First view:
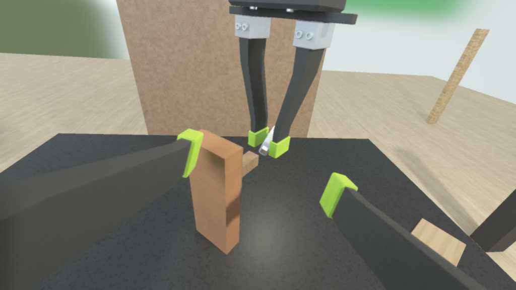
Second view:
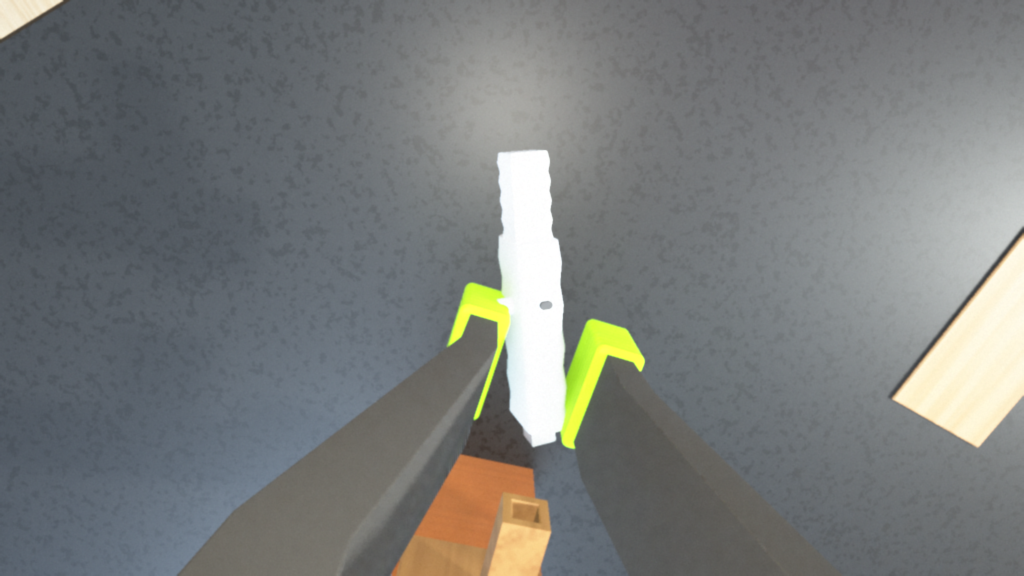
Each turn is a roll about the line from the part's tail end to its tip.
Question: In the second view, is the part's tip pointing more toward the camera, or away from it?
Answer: Away

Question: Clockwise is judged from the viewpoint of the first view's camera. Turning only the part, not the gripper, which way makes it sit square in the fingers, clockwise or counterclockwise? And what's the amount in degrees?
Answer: Counterclockwise, 19.8°
